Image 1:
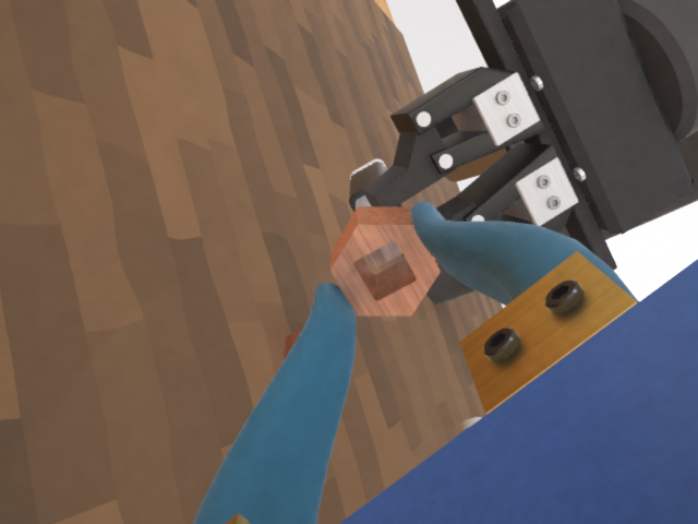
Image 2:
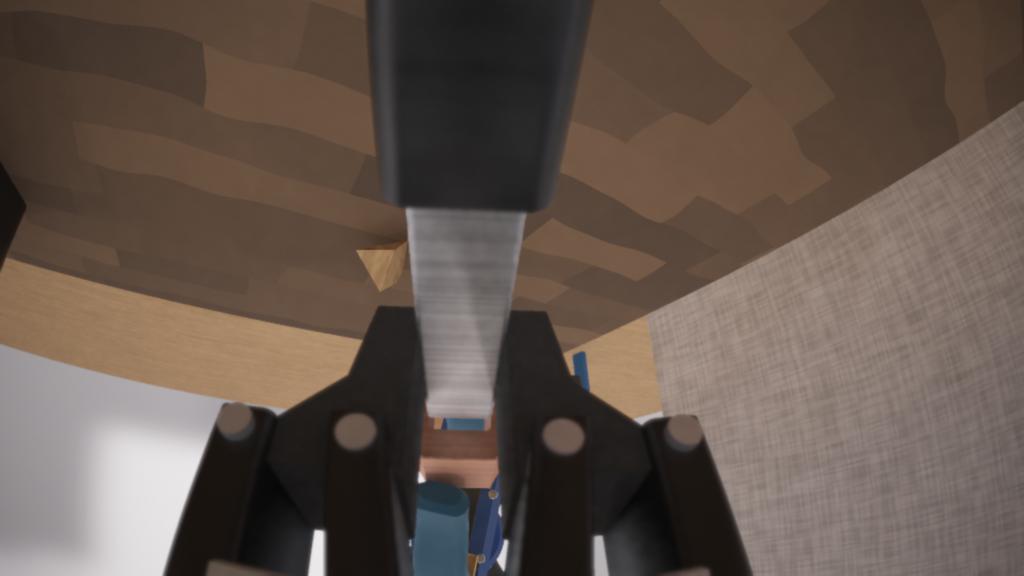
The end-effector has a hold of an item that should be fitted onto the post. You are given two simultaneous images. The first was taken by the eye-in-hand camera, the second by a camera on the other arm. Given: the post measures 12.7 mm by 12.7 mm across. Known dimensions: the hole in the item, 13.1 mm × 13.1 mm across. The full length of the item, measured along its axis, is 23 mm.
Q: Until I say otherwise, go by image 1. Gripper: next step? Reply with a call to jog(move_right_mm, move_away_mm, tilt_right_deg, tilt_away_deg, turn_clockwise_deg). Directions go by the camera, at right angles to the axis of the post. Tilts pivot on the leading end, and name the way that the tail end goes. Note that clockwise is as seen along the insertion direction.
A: jog(0.0, 0.0, 0, 0, 0)
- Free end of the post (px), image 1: [381, 243]
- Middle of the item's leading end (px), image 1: [382, 248]
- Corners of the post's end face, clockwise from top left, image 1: [354, 236], [389, 216], [408, 250], [373, 269]
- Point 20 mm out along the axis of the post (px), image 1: [384, 262]
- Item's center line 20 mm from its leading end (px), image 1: [384, 267]
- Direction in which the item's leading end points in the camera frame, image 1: [-0.01, -0.29, 0.96]
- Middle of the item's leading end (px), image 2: [459, 401]
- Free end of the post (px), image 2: [460, 389]
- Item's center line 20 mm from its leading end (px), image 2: [459, 435]
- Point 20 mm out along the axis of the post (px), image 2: [459, 426]
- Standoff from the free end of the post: 5.7 mm
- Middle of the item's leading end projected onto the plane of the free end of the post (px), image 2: [460, 389]
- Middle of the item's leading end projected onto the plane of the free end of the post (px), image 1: [381, 243]
